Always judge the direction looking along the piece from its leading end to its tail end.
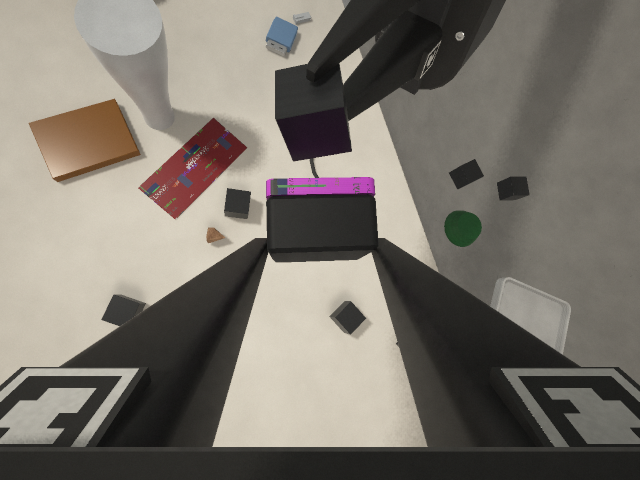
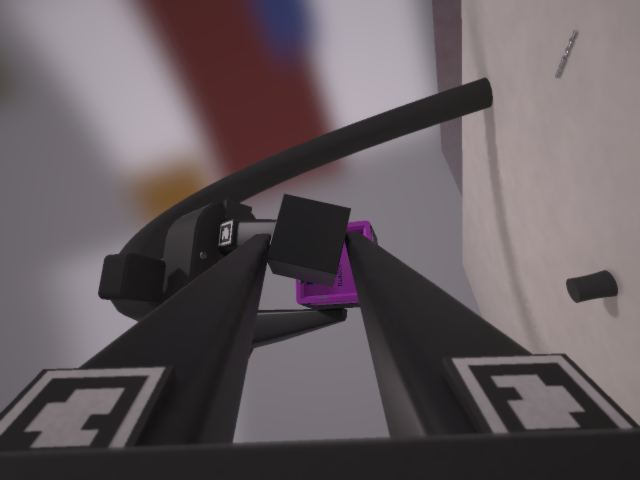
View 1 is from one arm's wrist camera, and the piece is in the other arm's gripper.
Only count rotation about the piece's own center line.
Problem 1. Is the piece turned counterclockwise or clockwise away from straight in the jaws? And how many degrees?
Counterclockwise, 14.4°
